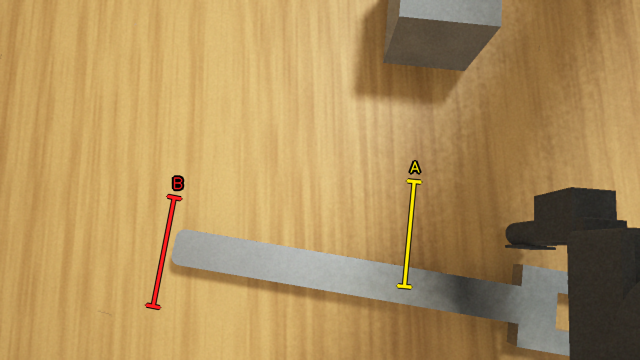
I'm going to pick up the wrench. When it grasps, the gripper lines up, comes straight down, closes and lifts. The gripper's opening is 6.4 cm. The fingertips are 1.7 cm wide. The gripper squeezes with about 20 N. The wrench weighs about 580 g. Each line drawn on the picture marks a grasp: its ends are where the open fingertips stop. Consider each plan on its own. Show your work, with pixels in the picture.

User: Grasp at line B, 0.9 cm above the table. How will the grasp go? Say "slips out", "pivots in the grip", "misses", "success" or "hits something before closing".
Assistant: Open fingertips: (153, 306) and (174, 197)
Way in: clear.
The fingers overlap it by 0.3 cm from their tips.
They meet a corner or a slope.
That's too steep for friction to hold.
Answer: slips out

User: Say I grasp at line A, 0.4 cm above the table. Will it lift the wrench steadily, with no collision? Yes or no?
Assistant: Open fingertips: (404, 286) and (414, 181)
Way in: a finger hits the wrench at (413, 305).
Answer: No
